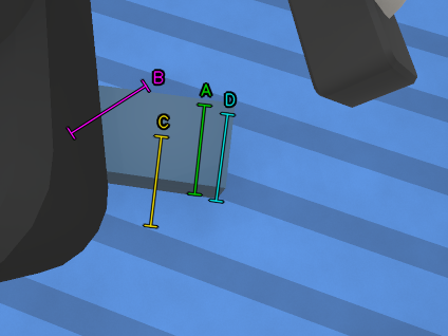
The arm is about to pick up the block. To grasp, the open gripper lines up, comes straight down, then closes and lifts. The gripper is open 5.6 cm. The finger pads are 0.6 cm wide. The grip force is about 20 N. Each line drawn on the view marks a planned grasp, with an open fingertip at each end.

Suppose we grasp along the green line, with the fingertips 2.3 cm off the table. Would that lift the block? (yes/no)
yes
